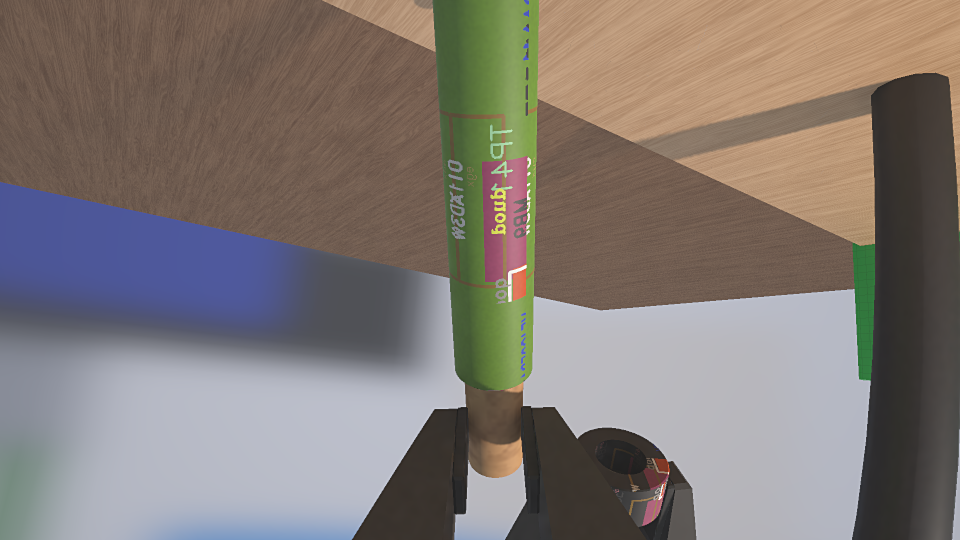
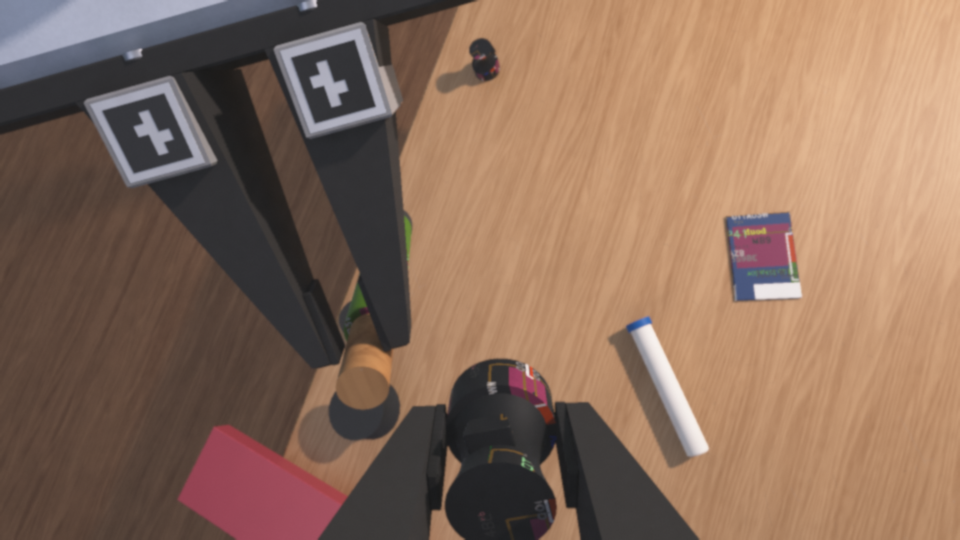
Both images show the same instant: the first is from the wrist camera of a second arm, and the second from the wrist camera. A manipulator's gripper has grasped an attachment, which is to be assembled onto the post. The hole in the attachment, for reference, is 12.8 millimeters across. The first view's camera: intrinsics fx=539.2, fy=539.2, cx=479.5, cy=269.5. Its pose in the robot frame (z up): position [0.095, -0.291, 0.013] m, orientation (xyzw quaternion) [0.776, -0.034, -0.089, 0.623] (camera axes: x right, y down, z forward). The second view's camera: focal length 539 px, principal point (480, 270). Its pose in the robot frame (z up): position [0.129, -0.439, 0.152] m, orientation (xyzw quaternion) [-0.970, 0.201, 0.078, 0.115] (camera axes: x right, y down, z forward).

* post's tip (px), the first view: (495, 456)
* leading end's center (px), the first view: (620, 456)
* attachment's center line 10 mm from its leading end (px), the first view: (614, 488)
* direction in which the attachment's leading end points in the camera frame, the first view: [0.07, -0.93, -0.36]
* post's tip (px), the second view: (362, 388)
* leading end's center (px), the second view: (500, 402)
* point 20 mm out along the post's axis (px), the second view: (351, 448)
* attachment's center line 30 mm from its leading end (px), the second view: (500, 501)
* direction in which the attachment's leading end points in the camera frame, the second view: [0.04, -0.35, 0.94]
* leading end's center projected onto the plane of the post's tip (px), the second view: (496, 380)
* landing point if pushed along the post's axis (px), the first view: (623, 430)
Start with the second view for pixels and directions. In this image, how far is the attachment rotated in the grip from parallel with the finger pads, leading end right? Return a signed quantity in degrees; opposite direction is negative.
1
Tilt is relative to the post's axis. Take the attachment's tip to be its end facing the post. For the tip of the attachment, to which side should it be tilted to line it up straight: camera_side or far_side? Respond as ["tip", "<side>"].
["tip", "camera_side"]
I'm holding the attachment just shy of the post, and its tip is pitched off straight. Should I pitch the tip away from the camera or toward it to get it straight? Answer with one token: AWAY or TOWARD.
TOWARD
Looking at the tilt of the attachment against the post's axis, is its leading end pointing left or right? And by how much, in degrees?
right, 7°
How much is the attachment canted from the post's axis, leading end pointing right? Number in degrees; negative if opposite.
7
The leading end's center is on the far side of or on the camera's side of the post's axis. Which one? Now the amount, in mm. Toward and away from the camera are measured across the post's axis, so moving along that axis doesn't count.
camera's side, 1.6 mm
